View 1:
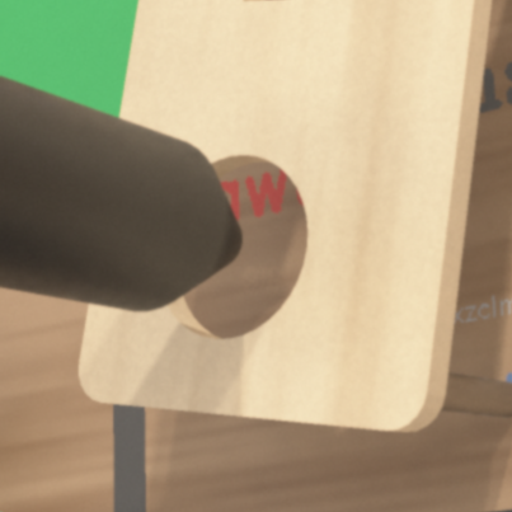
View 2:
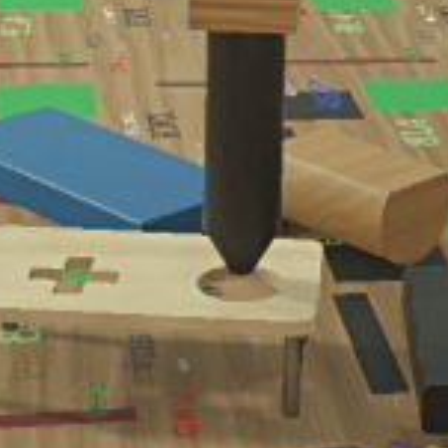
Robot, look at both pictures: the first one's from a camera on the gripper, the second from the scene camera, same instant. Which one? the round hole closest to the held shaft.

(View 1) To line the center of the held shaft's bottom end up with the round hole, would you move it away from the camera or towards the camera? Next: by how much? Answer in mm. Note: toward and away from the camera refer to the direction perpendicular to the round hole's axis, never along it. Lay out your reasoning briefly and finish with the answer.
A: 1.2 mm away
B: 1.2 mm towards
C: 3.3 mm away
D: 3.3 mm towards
View 1: leading end at (221, 242), round hole at (230, 245)
View 2: leading end at (241, 270), round hole at (240, 283)
Let g be the gap along the axis, d the offset away from view 1's camera, and s the offset downward in view 1
s ≈ -0.2 mm
In view 1 it looks 1.2 mm out along the axis: 0.65 g + 0.76 d = 1.2
In view 2 it looks 3.4 mm out along the axis: 0.91 g - 0.4 d - 0.1 s = 3.4
Solving: g = 3.2 mm, d = -1.2 mm
Answer: A
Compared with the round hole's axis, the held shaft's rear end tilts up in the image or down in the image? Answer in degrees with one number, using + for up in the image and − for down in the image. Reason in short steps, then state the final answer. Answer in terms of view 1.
Leading end at (221, 242)
30 mm back along its center line: (36, 193)
If it were straight, that would be at (34, 194)
The difference has a component of 2.3 px up in the image
At about 9.4 px/mm, that's 2.3 / 9.4 = 0.2 mm
Its rear end leans asin(0.2 / 30) = 0° that way
Answer: 0
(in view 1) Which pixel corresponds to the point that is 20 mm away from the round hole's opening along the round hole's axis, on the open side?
(116, 217)
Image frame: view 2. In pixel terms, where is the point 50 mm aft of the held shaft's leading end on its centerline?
(245, 96)
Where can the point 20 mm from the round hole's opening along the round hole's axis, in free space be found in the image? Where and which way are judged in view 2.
(242, 215)
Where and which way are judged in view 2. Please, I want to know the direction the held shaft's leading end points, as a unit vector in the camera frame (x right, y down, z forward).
[-0.05, 0.96, 0.27]
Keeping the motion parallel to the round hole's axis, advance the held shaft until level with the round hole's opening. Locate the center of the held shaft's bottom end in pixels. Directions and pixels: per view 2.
(240, 281)
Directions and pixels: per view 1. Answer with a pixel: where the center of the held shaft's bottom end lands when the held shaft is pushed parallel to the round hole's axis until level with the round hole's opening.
(237, 246)
